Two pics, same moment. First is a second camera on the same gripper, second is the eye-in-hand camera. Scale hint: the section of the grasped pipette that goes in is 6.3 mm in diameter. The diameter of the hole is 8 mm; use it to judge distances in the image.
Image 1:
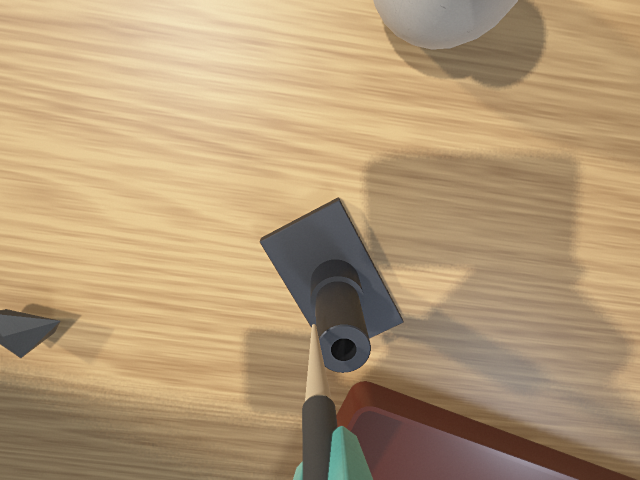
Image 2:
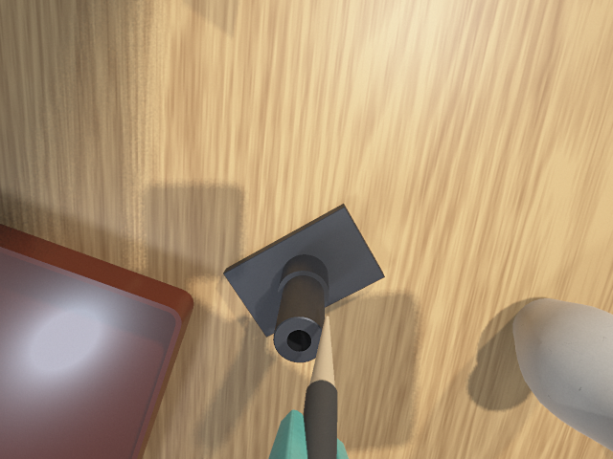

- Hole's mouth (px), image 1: (343, 349)
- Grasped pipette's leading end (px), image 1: (313, 326)
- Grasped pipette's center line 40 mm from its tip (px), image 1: (319, 428)
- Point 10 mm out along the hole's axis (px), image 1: (346, 368)
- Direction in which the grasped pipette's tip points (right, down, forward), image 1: [-0.04, -0.34, 0.94]
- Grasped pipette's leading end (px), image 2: (327, 317)
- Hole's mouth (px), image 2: (299, 340)
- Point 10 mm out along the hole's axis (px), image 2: (297, 359)
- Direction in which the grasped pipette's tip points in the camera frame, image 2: [0.08, -0.31, 0.95]
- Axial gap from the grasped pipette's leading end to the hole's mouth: 2 mm
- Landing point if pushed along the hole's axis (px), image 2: (326, 314)
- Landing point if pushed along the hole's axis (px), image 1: (313, 323)
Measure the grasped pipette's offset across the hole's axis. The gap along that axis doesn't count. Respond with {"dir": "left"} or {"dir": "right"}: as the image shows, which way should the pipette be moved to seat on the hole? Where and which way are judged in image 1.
{"dir": "right"}
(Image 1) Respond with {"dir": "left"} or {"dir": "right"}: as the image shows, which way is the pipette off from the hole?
{"dir": "left"}
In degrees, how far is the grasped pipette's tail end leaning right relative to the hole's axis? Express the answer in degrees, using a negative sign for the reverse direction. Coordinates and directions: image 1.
1
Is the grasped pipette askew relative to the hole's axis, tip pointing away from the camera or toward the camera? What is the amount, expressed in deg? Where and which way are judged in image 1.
Toward, 3°
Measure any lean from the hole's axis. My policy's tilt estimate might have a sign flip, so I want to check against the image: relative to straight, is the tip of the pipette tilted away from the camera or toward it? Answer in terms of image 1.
The tip is tilted toward the camera.
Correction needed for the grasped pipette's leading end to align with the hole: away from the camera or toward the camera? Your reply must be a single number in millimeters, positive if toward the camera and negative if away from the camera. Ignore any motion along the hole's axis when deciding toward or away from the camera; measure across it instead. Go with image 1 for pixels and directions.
-10
